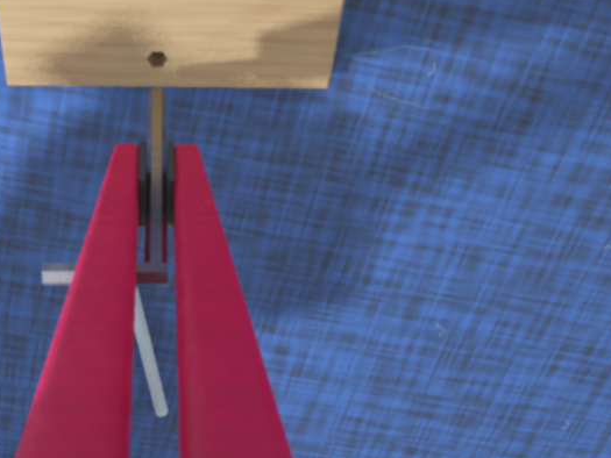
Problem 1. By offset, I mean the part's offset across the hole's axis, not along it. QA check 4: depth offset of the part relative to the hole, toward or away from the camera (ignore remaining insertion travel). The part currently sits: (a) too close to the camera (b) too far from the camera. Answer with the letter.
b
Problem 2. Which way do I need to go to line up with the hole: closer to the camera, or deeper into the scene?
Closer to the camera.
